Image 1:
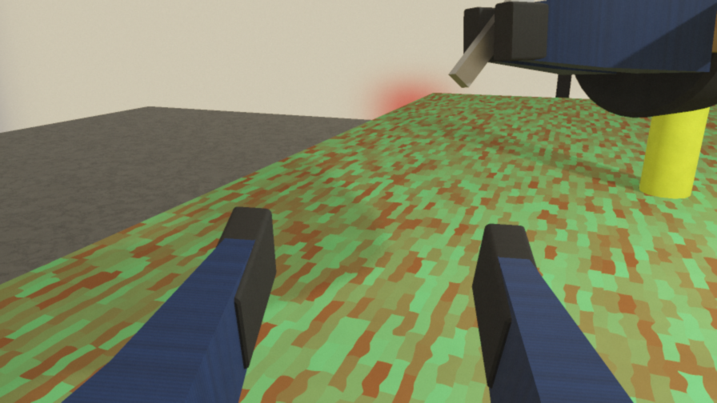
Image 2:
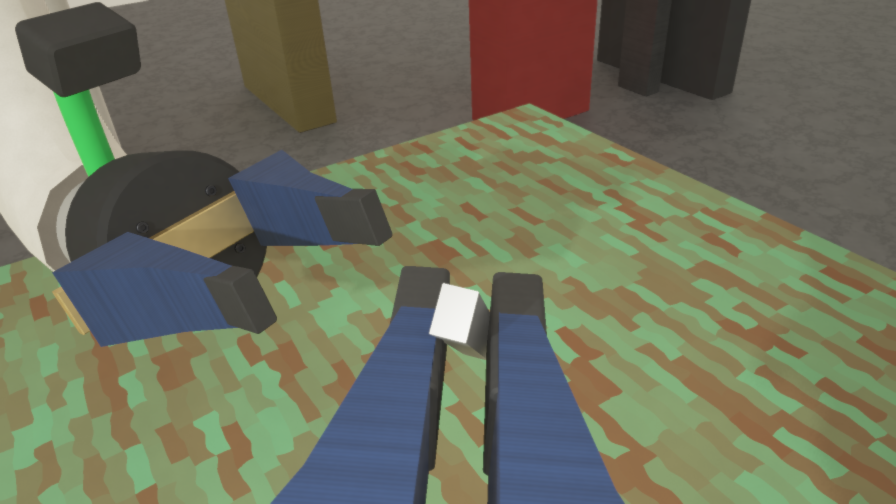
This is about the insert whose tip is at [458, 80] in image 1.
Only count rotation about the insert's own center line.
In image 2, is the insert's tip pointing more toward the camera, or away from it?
away
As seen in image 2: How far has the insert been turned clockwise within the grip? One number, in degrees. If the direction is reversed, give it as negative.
+11
